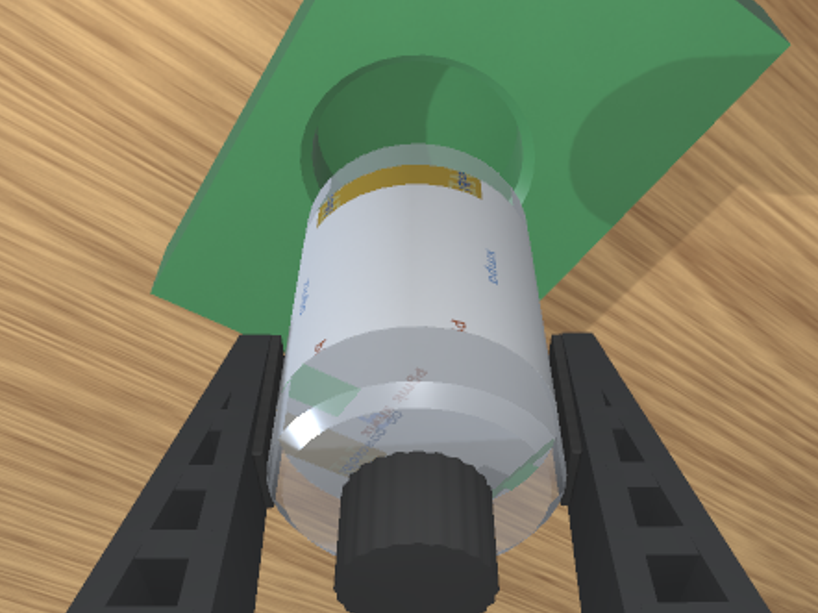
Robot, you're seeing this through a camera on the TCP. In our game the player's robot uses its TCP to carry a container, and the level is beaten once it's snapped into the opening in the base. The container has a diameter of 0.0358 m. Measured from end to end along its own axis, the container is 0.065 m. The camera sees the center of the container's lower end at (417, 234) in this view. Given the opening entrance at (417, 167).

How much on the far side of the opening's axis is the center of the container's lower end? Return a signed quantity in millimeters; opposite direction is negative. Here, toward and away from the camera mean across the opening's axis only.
-1.6

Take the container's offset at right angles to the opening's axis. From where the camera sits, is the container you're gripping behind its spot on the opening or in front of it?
In front

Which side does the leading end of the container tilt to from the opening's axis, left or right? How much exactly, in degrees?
Right, 0.3°
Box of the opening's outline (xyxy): [311, 66, 523, 252]
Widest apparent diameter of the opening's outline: 212 px
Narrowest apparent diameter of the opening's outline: 185 px
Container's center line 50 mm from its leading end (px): (416, 477)
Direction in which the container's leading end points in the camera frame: [0.00, -0.69, 0.73]
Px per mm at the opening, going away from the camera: 4.7
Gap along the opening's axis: 23.4 mm
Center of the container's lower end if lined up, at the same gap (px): (418, 242)
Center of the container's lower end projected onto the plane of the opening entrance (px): (416, 160)
